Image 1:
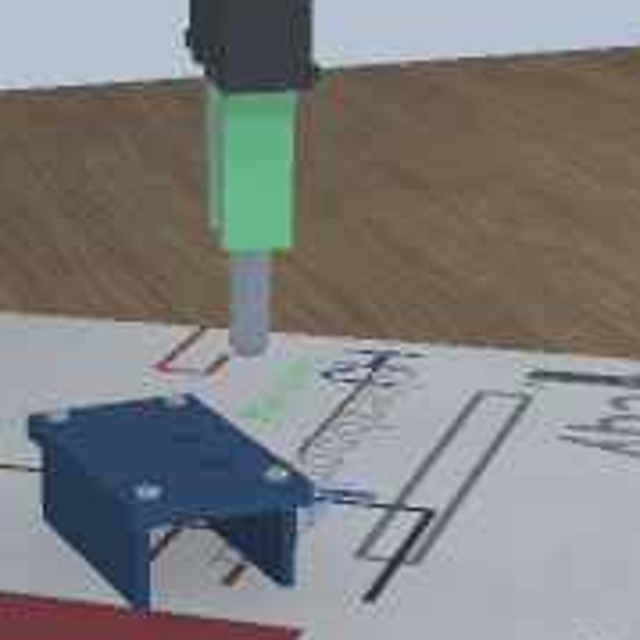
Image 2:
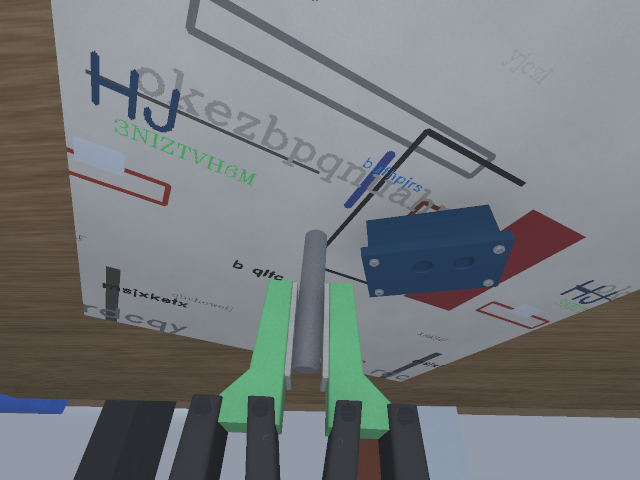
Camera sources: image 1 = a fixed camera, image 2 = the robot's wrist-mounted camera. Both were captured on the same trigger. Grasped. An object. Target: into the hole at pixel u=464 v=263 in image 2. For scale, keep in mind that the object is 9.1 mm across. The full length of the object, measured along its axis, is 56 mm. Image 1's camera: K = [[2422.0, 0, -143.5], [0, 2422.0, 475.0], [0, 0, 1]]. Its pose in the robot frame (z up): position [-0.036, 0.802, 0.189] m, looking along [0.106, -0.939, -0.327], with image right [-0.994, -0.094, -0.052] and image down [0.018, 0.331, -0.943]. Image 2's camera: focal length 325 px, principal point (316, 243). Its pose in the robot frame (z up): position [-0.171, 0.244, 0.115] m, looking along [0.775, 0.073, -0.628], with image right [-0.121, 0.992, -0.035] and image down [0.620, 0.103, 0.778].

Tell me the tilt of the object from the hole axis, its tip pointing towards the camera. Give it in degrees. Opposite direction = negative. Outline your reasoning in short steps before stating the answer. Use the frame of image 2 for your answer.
Tip at (316, 234)
50 mm back along its center line: (306, 350)
If it were straight, that would be at (311, 352)
The difference has a component of 2.4 px closer to the camera
At about 1.44 px/mm, that's 2.4 / 1.44 = 1.7 mm
Its rear end leans asin(1.7 / 50) = 2° that way, so its tip points farther from the camera
Answer: -2
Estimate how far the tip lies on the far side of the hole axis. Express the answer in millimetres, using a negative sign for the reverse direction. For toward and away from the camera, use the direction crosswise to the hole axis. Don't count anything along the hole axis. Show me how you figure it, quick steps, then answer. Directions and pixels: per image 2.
Image 2: tip at (316, 234), hole at (464, 263)
Image 1: tip at (249, 352), hole at (210, 462)
Let g be the gap along the axis, d the offset away from image 2's camera, and s the offset to the right in image 2
s ≈ -61.1 mm
In image 2 it looks -25.4 mm out along the axis: 0.84 g + 0.53 d + 0.12 s = -25.4
In image 1 it looks 9.0 mm across the axis (right is positive): -0.91 d + 0.42 s = 9.0
Solving: g = 2.5 mm, d = -38.1 mm
Answer: -38.1
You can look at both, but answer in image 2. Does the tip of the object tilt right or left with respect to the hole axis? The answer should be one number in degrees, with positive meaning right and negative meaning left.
1
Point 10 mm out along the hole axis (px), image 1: (210, 416)
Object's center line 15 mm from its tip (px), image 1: (250, 289)
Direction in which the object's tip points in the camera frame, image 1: [0.03, 0.95, 0.30]
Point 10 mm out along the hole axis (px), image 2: (469, 281)
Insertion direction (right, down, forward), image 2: [0.03, -0.78, 0.63]
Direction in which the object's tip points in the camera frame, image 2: [0.06, -0.76, 0.65]
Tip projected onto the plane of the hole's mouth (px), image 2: (316, 230)
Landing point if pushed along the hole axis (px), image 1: (248, 362)
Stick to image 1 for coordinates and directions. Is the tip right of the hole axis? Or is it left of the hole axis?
Right
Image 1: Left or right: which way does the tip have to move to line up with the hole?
Left
